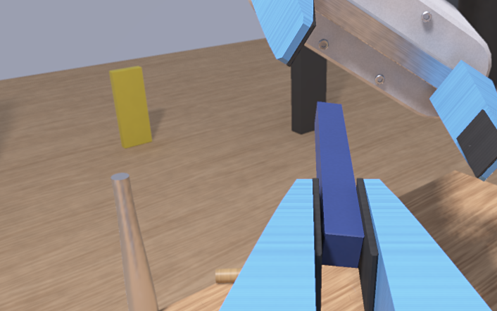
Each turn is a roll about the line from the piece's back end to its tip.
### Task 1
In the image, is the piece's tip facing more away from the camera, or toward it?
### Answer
Away
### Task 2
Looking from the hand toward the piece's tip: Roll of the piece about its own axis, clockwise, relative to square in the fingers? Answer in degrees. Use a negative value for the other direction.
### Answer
6.4
